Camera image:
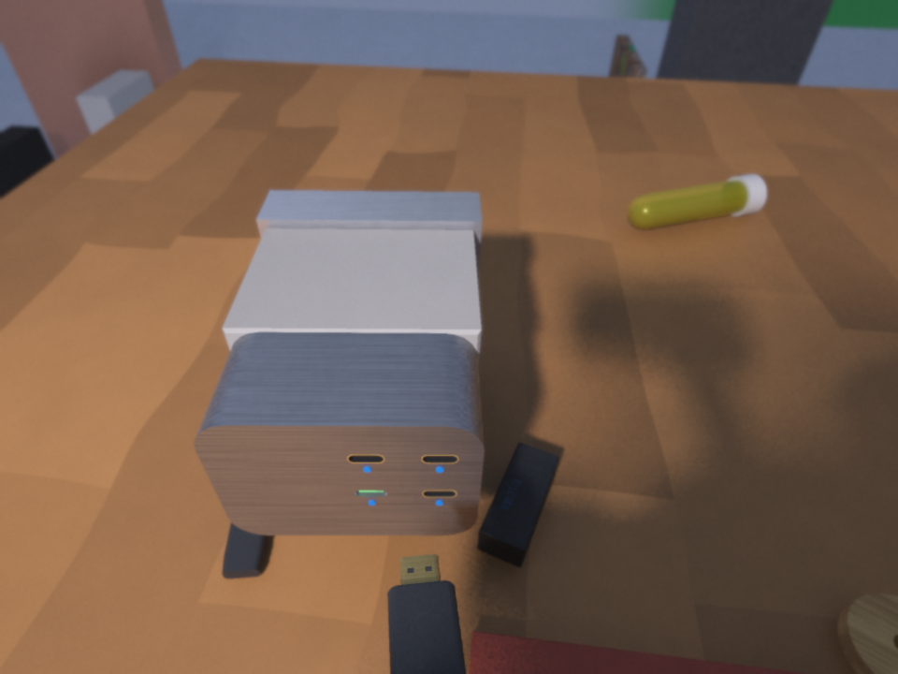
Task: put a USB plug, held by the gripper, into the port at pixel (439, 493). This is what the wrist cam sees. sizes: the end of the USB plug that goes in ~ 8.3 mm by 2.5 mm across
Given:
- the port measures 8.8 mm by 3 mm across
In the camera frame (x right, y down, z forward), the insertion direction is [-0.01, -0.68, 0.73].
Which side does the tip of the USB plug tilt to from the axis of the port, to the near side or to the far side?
far side
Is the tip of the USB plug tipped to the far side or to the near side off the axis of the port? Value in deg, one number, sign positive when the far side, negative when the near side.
4.6
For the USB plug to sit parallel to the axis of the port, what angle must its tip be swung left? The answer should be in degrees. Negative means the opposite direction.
-6.1
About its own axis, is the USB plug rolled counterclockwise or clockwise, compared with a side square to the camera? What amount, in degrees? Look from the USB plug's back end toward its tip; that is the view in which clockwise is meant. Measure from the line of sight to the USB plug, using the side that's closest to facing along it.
1.4° clockwise
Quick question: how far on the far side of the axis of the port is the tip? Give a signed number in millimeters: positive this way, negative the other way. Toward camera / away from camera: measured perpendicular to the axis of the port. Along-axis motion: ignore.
-19.9
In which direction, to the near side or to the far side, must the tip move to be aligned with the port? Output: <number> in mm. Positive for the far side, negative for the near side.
19.9
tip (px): (418, 558)
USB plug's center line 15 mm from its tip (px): (424, 630)
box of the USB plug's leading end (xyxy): [398, 553, 437, 562]
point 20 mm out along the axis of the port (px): (439, 565)
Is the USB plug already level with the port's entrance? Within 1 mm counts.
no
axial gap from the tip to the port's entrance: 27.9 mm
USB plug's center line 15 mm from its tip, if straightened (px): (416, 633)
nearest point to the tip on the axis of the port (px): (439, 598)
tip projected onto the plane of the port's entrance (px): (421, 449)
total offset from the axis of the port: 20.5 mm
